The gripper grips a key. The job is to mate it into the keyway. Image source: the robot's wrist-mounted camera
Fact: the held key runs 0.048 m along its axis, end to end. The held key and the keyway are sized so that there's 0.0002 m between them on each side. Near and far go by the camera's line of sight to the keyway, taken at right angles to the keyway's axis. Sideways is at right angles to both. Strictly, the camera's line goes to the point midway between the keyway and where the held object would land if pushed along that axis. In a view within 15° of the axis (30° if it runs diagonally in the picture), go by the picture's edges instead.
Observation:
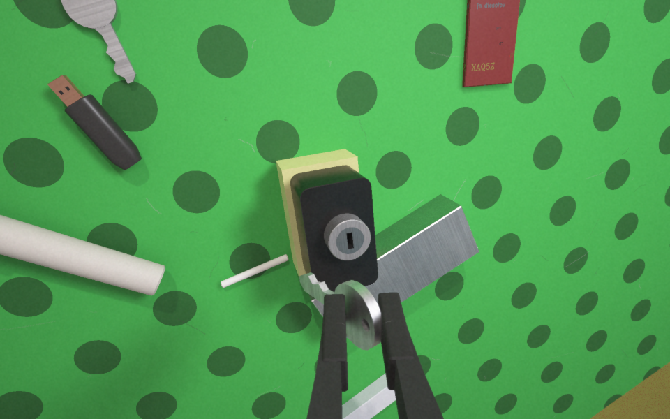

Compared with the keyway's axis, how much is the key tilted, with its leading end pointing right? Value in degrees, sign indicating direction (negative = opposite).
-19
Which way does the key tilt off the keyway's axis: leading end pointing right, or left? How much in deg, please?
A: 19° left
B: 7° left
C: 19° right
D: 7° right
A
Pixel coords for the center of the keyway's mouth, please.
(350, 240)
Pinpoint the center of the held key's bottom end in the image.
(302, 277)
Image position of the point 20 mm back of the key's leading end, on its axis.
(329, 295)
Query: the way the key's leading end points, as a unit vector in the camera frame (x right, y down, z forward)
[-0.56, -0.17, 0.81]
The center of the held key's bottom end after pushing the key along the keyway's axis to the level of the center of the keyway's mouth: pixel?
(291, 249)
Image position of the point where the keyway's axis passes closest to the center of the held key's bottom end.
(369, 266)
